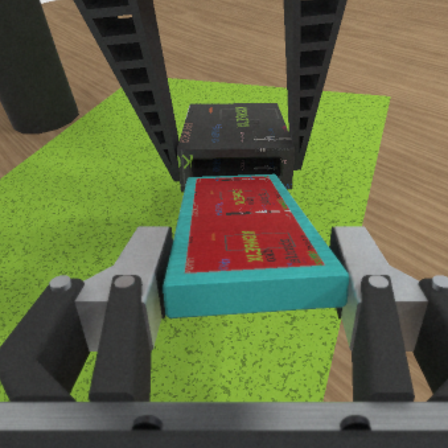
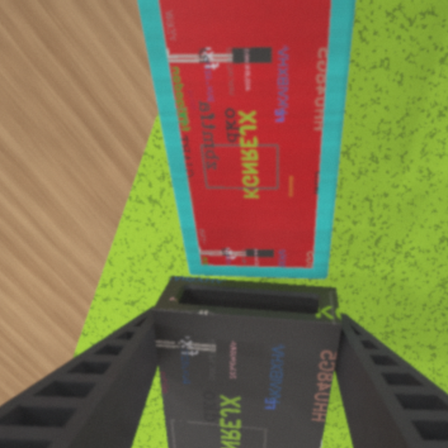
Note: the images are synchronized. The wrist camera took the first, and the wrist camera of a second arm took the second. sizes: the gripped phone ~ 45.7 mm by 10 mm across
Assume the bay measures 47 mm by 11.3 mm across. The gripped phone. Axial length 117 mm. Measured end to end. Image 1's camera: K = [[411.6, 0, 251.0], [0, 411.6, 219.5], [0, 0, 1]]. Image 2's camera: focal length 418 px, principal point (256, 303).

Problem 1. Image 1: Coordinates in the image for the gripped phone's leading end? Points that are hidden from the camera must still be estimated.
(232, 184)
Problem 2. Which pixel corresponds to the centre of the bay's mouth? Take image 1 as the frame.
(236, 169)
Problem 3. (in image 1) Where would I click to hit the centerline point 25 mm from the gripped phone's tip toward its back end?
(235, 197)
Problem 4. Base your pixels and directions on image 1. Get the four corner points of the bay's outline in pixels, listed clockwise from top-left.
(190, 160), (281, 158), (280, 178), (192, 180)
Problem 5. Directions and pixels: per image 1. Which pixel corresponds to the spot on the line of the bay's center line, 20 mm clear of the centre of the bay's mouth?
(237, 186)
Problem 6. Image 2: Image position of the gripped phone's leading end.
(258, 269)
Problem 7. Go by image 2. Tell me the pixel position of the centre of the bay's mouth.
(249, 298)
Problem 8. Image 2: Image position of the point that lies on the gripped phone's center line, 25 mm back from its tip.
(255, 202)
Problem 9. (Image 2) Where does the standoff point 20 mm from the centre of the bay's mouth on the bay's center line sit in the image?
(250, 243)
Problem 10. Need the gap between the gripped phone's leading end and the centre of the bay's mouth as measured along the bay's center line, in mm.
9.0
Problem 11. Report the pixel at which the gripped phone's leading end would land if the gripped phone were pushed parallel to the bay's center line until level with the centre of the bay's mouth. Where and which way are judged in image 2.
(257, 292)
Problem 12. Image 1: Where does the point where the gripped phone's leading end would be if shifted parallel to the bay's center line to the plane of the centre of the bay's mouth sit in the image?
(232, 177)
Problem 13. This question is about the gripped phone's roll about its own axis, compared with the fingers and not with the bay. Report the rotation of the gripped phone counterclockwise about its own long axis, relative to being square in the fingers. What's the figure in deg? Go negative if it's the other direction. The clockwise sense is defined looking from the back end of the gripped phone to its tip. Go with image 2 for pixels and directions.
0.9
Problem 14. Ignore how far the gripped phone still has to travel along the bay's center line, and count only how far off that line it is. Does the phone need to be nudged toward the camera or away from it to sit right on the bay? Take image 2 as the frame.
Toward it
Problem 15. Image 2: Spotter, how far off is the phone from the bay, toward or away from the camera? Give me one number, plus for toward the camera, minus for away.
-4.4 mm
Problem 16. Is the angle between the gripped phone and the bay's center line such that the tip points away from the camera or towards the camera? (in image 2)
away
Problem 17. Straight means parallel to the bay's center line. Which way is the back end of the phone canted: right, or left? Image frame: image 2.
It's canted left.
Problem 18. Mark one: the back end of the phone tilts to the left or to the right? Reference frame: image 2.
left
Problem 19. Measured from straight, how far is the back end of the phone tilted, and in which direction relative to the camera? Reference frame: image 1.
12.3°, toward the camera
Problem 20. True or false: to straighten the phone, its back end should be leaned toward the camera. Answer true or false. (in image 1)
false
